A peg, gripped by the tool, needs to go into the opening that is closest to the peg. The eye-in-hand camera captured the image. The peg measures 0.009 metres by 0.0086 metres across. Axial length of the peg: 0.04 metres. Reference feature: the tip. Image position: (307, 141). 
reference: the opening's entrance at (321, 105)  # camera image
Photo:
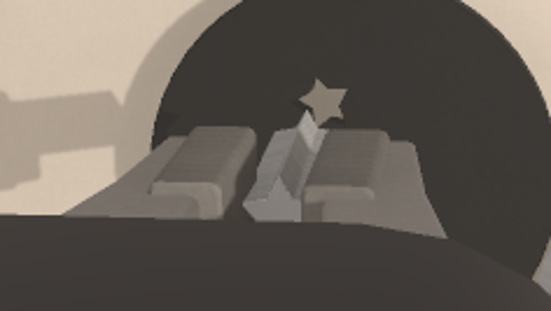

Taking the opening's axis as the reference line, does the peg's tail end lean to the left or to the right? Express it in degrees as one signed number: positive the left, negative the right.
-6.2
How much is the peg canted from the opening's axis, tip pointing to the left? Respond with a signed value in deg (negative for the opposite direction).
6.2
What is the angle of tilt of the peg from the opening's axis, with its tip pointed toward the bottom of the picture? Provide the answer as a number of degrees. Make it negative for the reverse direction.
-0.5
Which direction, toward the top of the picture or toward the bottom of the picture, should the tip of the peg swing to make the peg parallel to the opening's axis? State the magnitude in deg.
down, 0.5°
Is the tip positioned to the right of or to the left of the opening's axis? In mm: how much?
right, 3.1 mm
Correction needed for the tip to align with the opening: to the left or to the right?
left
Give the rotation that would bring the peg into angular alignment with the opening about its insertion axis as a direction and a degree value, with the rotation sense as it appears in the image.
anticlockwise 16.0 deg
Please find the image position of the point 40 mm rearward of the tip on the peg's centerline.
(279, 216)
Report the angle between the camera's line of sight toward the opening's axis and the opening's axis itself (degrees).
14.6°
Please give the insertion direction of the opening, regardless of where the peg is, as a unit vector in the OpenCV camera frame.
[0.09, -0.20, 0.98]
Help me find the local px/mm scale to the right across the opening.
6.1
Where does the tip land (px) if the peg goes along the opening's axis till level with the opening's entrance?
(340, 105)
